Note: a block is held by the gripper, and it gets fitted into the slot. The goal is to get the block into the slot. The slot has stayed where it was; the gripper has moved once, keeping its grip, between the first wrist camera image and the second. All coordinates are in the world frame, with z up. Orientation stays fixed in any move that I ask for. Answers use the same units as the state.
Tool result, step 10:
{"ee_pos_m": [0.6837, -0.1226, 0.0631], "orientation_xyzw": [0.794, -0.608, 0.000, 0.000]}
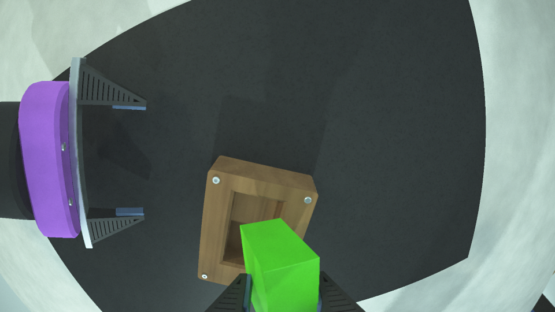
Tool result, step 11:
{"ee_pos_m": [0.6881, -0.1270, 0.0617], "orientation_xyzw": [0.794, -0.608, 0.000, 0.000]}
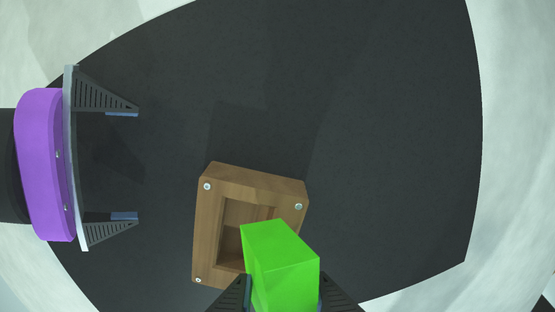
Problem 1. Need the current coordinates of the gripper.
[0.6881, -0.1270, 0.0617]
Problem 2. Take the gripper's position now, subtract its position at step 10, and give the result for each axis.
[0.0044, -0.0044, -0.0014]
